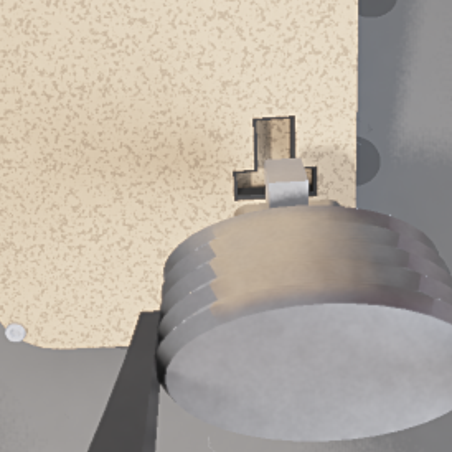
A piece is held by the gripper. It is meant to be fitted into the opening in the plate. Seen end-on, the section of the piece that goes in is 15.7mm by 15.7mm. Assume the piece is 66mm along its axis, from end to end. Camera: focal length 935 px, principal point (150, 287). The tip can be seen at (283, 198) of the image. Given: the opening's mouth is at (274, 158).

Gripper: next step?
It's lined up and straight, so guide it straight in.
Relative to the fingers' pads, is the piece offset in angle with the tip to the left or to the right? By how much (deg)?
0°
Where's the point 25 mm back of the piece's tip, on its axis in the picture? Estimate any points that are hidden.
(294, 248)
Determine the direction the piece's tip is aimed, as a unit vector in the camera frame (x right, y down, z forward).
[0.05, -0.41, 0.91]
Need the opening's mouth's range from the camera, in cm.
20.1 cm
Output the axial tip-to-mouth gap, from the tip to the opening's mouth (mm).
25 mm
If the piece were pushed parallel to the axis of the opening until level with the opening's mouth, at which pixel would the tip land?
(274, 159)
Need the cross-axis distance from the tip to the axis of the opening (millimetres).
0 mm
